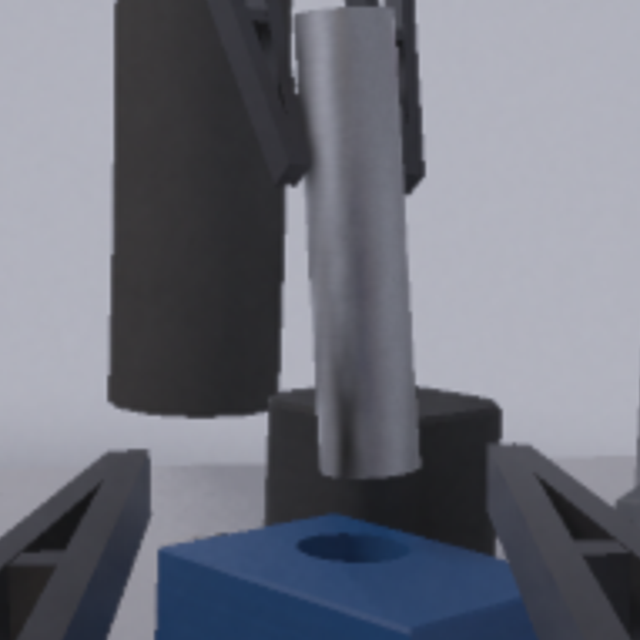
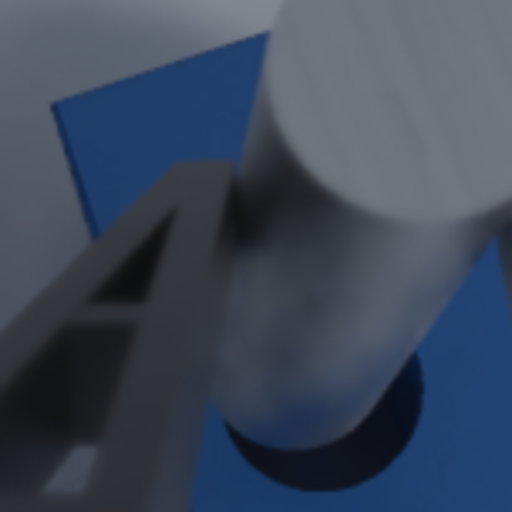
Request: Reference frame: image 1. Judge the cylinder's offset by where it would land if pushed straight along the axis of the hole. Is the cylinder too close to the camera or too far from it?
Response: Too far

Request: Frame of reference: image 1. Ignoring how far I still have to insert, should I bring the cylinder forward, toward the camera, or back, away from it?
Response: I should bring it forward.

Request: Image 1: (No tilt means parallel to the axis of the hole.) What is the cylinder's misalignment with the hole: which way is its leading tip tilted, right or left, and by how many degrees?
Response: Right, 6 degrees

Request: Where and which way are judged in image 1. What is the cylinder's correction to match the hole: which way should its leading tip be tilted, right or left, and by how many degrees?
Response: Left, 6 degrees

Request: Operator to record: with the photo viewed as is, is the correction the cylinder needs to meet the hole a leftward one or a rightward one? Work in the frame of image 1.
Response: Leftward

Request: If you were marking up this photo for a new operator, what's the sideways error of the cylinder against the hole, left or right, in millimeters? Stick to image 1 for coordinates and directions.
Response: Right, 2.2 mm

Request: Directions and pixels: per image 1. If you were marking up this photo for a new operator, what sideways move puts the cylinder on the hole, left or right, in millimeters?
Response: Left, 2.2 mm
